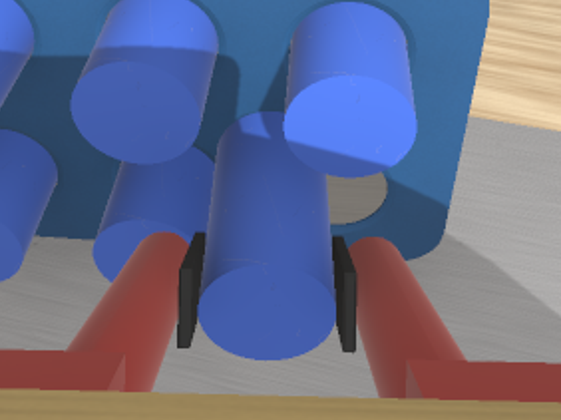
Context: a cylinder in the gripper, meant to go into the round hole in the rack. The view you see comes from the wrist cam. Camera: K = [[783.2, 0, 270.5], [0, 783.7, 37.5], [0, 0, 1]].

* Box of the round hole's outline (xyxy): [283, 153, 387, 228]

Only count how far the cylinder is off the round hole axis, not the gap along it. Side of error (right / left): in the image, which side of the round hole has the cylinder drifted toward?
Left
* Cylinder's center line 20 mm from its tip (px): (269, 211)
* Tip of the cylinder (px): (270, 155)

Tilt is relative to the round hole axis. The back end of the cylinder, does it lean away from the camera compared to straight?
No

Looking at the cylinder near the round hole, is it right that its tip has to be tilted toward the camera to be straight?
Yes
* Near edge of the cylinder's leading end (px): (271, 111)
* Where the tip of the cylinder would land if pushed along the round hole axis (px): (271, 145)
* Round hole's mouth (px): (335, 192)
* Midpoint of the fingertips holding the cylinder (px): (268, 266)

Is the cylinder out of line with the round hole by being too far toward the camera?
Yes
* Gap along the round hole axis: 4 mm
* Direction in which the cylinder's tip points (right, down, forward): [0.01, -0.50, 0.87]
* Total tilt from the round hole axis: 5 deg
